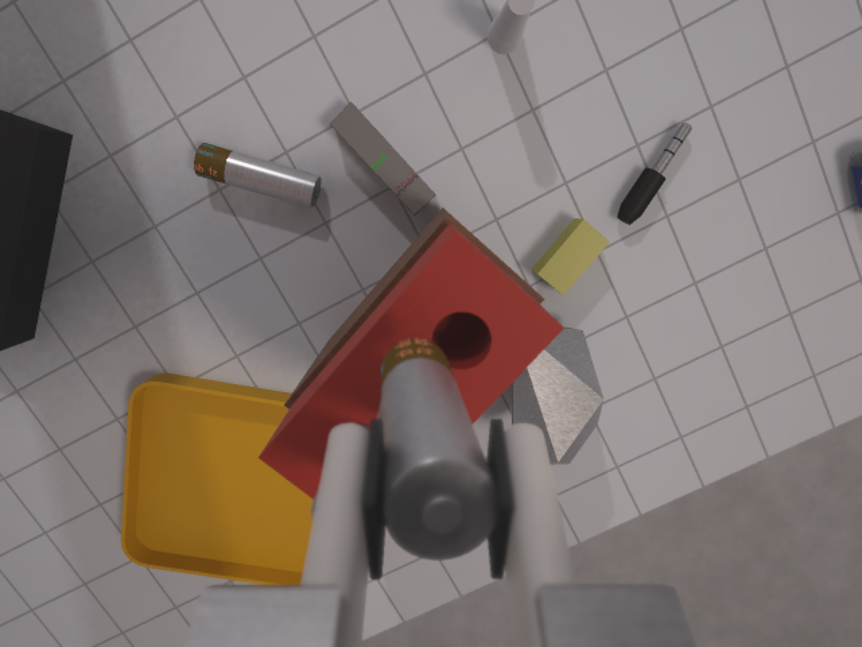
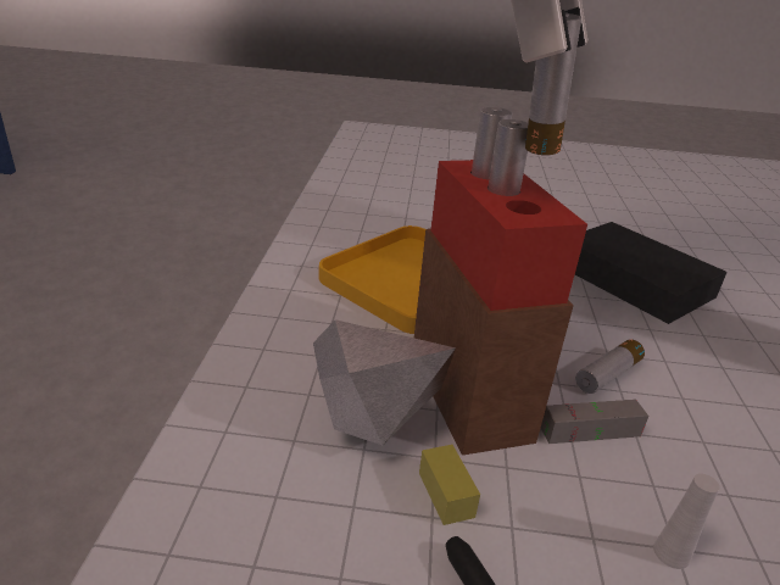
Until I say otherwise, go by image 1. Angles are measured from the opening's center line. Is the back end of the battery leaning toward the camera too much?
No
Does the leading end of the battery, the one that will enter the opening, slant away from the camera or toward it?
toward
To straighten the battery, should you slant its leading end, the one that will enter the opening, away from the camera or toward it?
away
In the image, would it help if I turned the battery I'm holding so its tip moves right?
Yes
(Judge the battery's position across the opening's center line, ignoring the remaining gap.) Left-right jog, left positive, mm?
-14 mm
